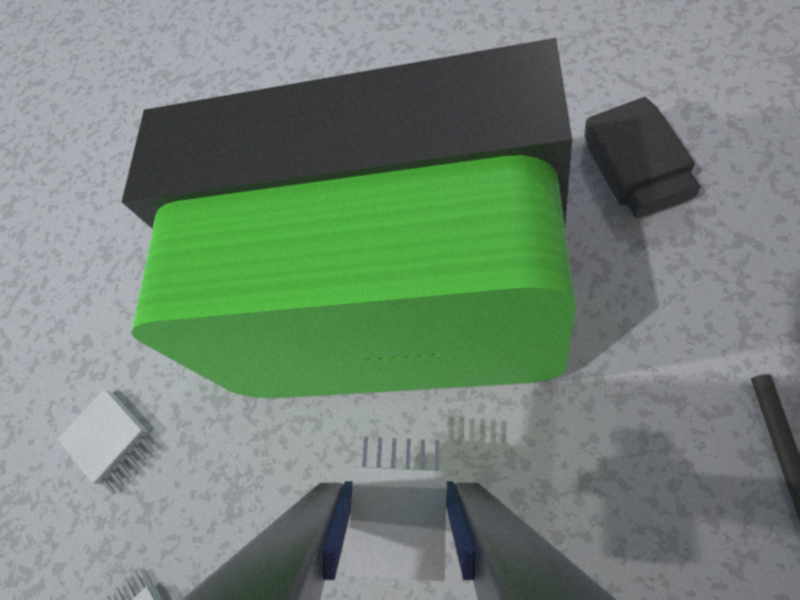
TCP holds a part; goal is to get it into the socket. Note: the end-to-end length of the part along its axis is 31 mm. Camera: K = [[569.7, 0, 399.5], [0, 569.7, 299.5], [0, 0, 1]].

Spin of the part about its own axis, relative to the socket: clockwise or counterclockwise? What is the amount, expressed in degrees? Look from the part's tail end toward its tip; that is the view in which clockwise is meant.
13 degrees clockwise
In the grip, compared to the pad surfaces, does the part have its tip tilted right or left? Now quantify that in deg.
3 degrees right
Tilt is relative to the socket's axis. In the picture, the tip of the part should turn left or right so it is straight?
left
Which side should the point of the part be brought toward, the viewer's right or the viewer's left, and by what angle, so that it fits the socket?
The viewer's left, 3°
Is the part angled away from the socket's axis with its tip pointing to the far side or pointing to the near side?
near side
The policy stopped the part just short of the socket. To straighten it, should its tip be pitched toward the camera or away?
Its tip should be pitched away from the camera.
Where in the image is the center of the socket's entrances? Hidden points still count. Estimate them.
(401, 357)
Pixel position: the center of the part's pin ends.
(401, 438)
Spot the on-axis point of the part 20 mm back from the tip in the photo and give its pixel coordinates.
(397, 525)
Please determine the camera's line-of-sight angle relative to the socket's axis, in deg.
71
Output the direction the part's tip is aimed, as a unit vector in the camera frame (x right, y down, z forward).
[0.05, -0.92, 0.38]
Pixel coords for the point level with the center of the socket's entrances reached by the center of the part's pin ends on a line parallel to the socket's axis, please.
(401, 357)
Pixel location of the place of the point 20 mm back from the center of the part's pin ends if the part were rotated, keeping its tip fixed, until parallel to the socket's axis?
(401, 525)
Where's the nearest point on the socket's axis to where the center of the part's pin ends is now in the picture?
(402, 438)
